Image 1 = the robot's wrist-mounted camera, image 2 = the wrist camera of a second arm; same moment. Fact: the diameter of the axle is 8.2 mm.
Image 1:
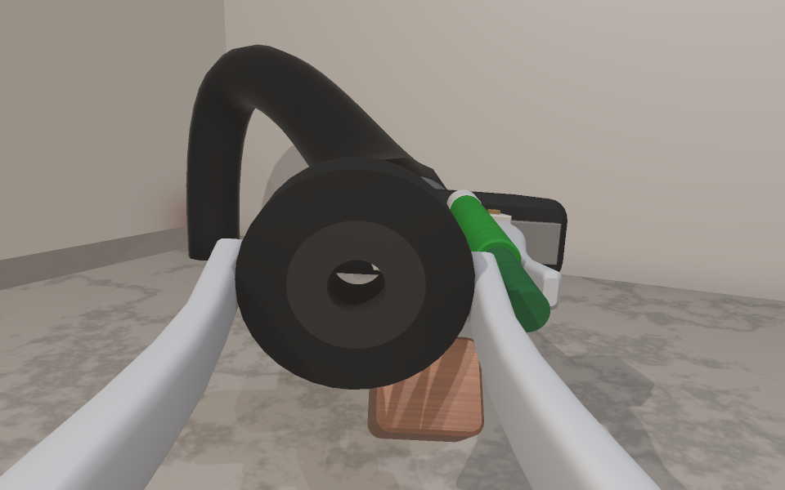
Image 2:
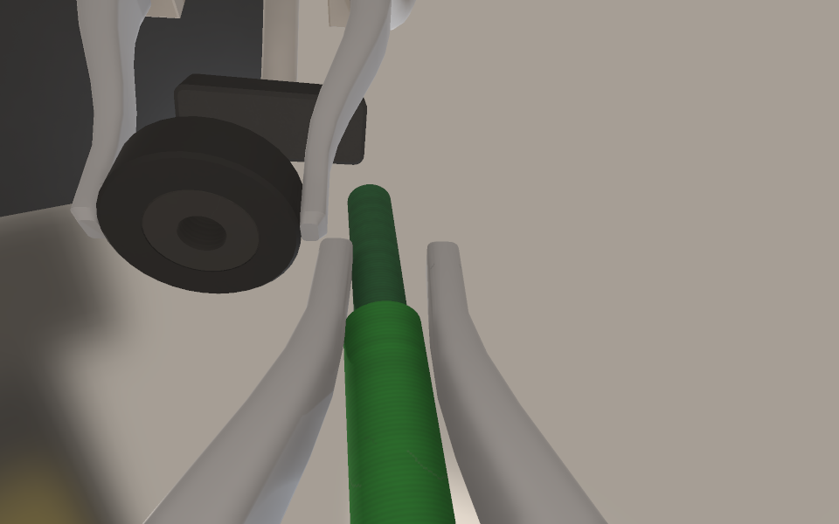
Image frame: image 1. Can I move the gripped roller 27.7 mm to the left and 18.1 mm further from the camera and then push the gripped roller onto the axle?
No. That move goes the wrong way. Tilt the gripped roller's back end 2° to the left and 4° nearer to the camera, pivoting on its leading end. Shift the gripped roller 27.7 mm to the right and 18.1 mm further from the camera. Then guide it straight on.
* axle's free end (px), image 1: (528, 311)
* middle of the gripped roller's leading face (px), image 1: (358, 260)
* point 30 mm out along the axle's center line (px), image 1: (583, 402)
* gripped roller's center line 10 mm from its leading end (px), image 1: (356, 282)
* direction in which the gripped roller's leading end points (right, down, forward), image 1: [-0.06, -0.32, 0.95]
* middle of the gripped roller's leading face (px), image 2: (202, 233)
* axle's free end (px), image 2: (369, 202)
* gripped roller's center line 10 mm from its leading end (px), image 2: (212, 200)
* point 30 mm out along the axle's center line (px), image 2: (361, 123)
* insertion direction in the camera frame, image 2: [0.14, 0.67, -0.73]
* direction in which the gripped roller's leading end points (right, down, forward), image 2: [0.07, 0.72, -0.69]
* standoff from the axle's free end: 1.7 mm
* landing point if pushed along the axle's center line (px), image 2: (200, 239)
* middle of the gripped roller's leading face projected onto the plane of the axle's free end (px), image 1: (358, 257)
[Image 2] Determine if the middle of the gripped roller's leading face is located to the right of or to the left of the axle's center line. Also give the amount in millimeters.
30.5 mm left
